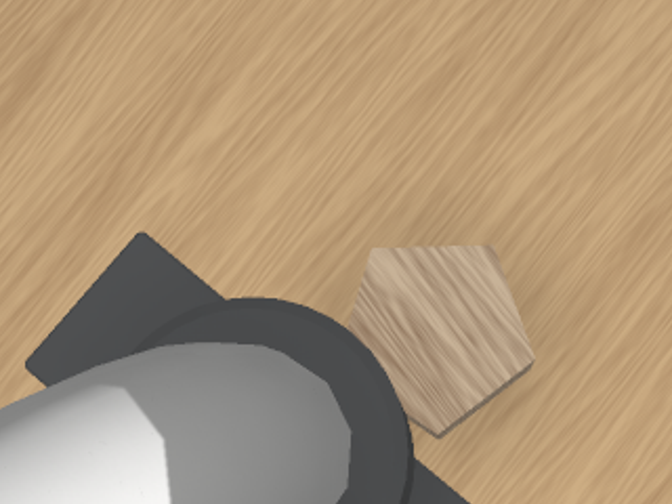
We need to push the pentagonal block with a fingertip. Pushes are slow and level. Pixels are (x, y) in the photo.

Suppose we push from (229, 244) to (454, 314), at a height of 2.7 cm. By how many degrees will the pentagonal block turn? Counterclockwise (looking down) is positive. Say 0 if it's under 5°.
-31
